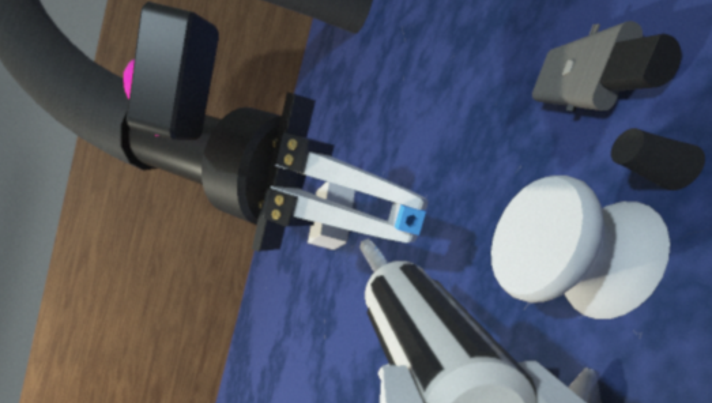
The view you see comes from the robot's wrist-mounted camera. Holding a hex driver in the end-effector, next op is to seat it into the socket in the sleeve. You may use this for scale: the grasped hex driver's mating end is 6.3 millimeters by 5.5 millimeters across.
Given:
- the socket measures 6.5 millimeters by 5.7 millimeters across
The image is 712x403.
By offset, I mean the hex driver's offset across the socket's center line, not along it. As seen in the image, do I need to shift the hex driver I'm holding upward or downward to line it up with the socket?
upward
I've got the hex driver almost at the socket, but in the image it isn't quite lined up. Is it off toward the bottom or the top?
bottom
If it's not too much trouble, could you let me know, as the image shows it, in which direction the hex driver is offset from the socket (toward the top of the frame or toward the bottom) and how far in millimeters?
Toward the bottom of the frame, 9 mm
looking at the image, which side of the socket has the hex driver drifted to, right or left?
left
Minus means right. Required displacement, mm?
-23 mm
